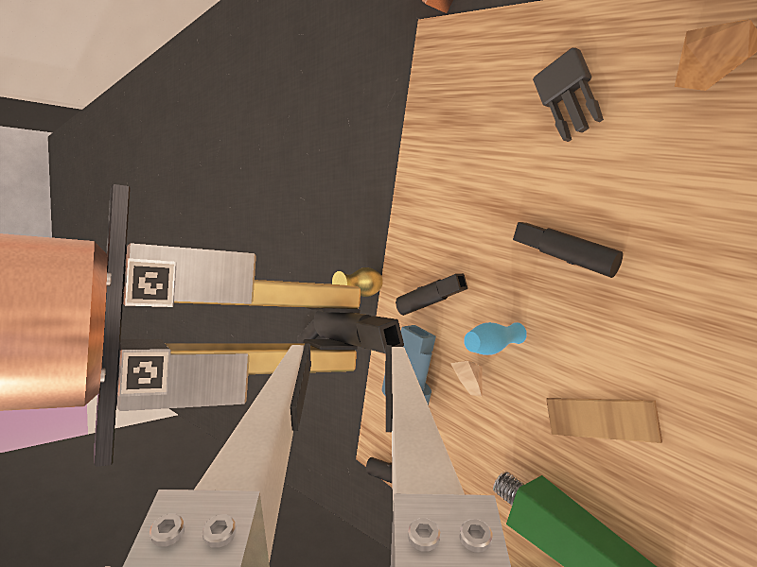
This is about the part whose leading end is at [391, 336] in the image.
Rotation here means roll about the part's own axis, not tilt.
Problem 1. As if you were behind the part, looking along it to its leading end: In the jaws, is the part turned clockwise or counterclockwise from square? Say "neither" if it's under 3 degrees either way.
Clockwise

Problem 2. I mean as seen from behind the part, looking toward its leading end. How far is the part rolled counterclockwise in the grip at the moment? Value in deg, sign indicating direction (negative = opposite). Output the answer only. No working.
-19

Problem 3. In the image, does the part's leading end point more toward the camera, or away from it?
Toward

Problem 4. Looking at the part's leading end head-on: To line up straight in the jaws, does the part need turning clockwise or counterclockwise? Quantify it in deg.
19 degrees clockwise

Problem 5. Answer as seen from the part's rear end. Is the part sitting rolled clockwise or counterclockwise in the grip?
Clockwise
